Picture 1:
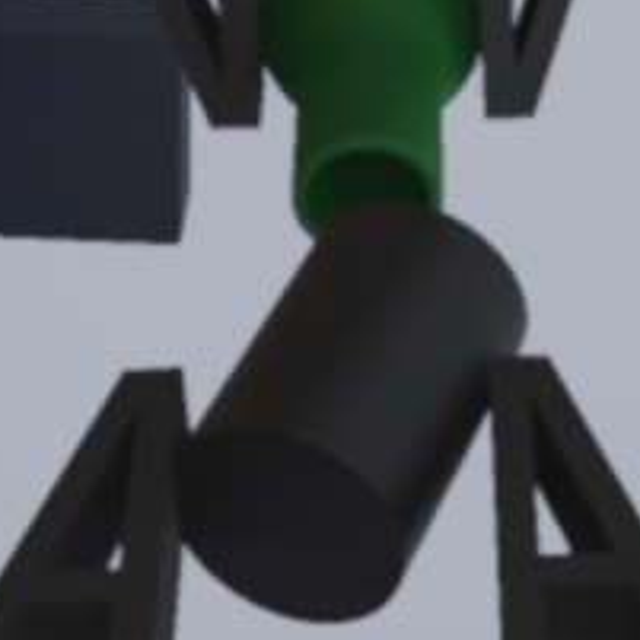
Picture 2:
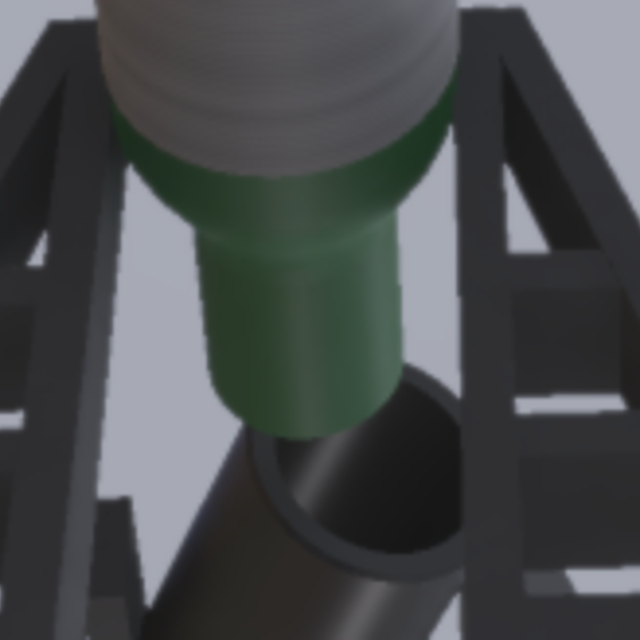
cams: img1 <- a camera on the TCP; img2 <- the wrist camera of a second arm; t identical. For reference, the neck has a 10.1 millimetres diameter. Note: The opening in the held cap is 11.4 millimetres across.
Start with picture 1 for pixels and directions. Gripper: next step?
Swing the held cap's back end 21 degrees to the right, pivoting on its leading end. Move the held cap 3.3 mm to the left. Then guide it straight on.
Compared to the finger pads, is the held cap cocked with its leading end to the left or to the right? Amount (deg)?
right, 21 degrees
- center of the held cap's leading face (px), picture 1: [419, 292]
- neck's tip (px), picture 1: [367, 200]
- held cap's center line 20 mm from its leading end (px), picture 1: [297, 505]
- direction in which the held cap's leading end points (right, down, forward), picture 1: [0.35, -0.53, 0.77]
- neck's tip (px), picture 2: [305, 359]
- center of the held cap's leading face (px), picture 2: [377, 459]
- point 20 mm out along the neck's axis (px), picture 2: [323, 586]
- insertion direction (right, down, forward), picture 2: [-0.02, -0.78, -0.63]
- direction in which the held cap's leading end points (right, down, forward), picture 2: [0.34, -0.74, -0.59]
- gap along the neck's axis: 9.2 mm
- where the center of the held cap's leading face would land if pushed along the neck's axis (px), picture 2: [370, 350]
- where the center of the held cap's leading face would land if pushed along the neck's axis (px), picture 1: [418, 203]
